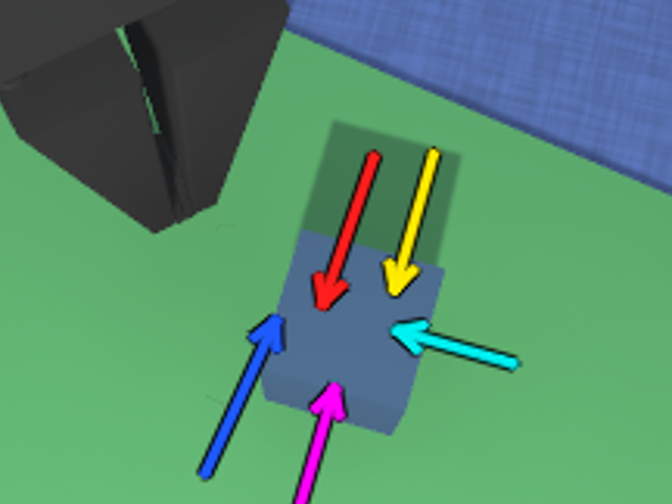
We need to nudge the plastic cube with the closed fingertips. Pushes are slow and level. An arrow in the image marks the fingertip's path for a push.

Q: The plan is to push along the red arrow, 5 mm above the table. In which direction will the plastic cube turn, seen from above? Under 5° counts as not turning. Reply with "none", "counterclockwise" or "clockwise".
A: counterclockwise
